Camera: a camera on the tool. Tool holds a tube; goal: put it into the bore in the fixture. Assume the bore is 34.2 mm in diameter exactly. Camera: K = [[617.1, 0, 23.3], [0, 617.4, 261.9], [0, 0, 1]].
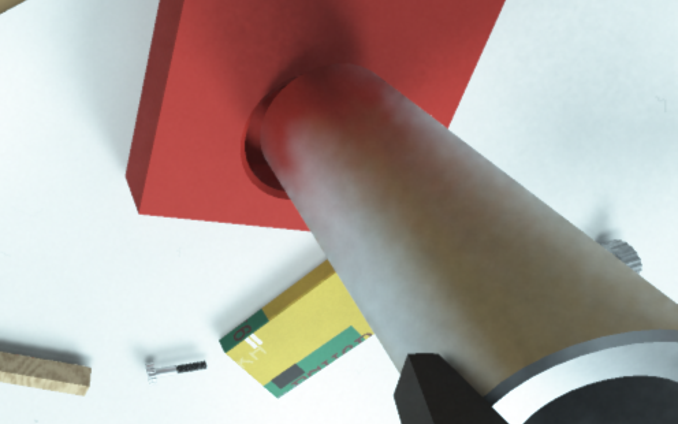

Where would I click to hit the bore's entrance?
(307, 138)
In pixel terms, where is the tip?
(325, 126)
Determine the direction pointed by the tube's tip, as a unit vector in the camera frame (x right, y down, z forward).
[0.05, -0.57, 0.82]
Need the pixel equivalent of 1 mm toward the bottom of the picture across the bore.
3.5
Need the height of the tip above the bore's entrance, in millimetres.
8.1 mm
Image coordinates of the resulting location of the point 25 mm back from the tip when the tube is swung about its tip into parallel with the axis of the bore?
(369, 158)
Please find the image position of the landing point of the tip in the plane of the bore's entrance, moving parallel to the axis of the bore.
(313, 118)
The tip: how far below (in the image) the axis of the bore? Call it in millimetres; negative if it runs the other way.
-6.0
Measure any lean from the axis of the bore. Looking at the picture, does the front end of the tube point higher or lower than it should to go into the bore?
higher
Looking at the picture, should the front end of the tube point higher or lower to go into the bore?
lower
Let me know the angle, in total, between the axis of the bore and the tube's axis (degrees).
6 degrees
